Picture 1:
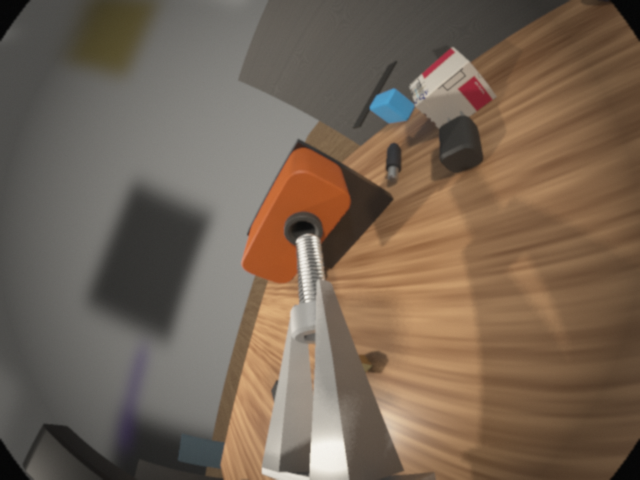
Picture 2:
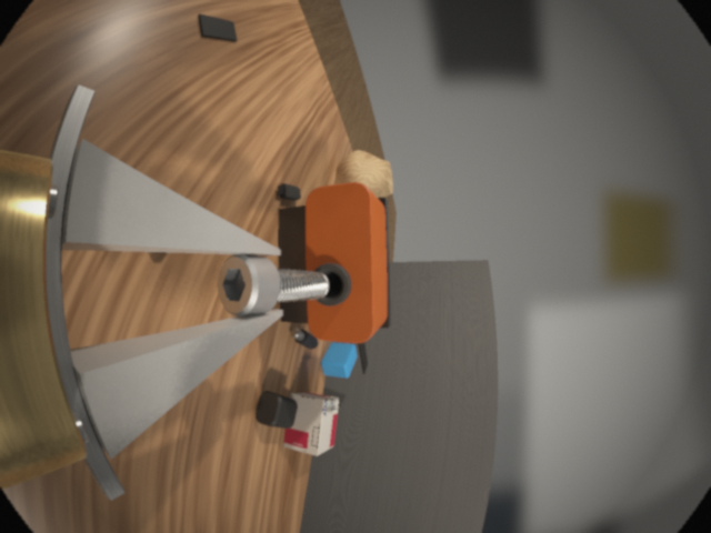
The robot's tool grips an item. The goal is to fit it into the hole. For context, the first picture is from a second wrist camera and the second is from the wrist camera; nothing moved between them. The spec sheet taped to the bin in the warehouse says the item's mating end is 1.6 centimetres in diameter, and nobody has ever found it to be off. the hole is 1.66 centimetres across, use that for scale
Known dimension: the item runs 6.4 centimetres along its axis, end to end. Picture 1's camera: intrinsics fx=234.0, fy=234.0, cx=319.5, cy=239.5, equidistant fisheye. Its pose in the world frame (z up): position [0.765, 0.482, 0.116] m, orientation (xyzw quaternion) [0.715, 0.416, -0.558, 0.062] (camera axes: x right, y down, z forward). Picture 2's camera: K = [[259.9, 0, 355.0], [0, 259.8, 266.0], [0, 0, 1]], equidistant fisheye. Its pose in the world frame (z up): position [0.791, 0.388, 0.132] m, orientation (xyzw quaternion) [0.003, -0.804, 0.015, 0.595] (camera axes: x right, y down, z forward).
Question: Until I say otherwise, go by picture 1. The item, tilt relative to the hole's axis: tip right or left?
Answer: left
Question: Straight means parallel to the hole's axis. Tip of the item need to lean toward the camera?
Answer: No
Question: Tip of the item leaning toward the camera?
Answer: Yes
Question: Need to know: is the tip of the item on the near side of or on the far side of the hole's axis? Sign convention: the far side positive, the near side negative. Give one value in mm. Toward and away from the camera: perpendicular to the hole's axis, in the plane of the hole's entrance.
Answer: 2.1
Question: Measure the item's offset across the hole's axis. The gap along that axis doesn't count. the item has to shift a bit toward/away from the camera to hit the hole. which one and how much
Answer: toward, 2.1 mm
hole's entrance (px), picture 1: [303, 232]
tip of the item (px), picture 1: [308, 241]
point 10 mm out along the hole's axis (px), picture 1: [303, 242]
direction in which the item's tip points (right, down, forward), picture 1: [-0.10, -0.73, 0.68]
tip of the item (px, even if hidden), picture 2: [317, 285]
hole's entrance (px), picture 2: [328, 285]
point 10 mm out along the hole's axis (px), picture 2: [321, 286]
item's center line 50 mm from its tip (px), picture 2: [257, 285]
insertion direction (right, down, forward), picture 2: [0.29, -0.01, 0.96]
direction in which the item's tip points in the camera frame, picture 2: [0.39, 0.06, 0.92]
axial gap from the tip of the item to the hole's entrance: 7.1 mm
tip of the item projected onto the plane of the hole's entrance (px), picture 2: [322, 284]
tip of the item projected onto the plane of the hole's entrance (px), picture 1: [308, 235]
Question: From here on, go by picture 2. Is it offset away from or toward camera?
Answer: Away
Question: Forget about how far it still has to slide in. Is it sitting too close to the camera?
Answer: No
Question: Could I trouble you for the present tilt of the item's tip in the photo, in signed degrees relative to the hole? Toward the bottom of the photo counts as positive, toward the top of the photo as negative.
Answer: +5.2°
